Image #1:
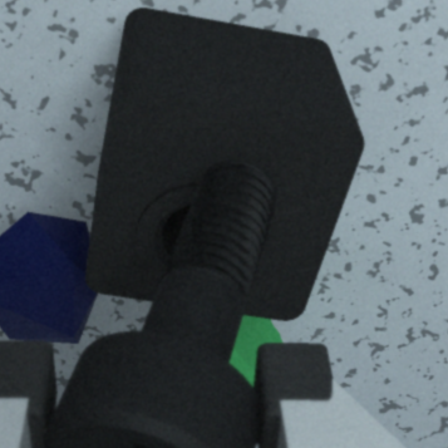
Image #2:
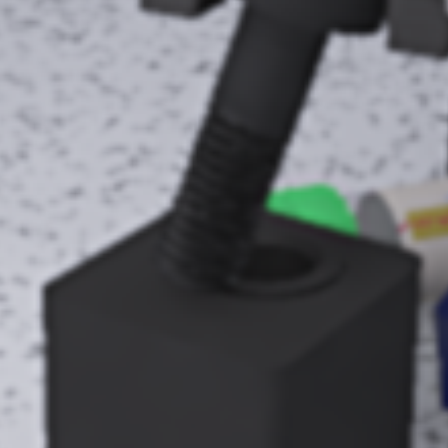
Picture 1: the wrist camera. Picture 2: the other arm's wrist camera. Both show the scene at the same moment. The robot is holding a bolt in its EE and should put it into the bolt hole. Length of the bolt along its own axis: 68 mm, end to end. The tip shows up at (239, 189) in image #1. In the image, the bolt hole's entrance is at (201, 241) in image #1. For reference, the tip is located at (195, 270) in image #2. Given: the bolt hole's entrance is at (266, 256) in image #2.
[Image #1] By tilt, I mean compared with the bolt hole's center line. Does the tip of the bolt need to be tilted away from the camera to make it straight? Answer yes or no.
yes

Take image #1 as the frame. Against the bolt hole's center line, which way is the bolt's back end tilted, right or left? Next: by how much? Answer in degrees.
left, 17°

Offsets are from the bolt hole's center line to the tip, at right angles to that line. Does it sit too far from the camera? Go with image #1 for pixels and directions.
No.

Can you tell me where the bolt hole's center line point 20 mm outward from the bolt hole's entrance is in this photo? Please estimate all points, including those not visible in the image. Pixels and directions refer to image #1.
(204, 303)

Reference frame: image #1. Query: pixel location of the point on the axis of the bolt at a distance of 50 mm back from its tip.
(170, 387)

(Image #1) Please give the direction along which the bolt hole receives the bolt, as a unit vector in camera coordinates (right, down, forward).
[0.01, -0.55, 0.83]

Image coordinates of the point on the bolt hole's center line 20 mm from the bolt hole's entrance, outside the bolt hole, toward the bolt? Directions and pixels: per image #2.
(269, 151)

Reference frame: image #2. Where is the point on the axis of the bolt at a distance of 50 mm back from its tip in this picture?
(292, 6)

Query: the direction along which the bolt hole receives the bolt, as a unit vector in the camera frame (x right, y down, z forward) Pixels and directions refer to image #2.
[-0.04, 0.94, 0.34]

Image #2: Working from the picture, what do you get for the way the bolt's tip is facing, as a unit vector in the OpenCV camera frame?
[-0.34, 0.89, 0.29]

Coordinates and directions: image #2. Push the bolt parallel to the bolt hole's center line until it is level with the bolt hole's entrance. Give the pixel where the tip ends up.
(195, 283)

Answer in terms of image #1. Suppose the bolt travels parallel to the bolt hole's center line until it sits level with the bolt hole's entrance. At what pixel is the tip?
(238, 182)
